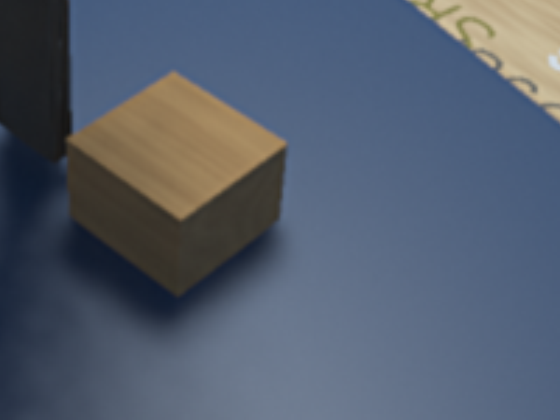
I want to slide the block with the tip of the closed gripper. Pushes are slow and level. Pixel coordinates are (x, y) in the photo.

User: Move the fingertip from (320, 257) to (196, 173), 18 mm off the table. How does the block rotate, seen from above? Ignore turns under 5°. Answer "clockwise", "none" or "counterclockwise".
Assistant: none
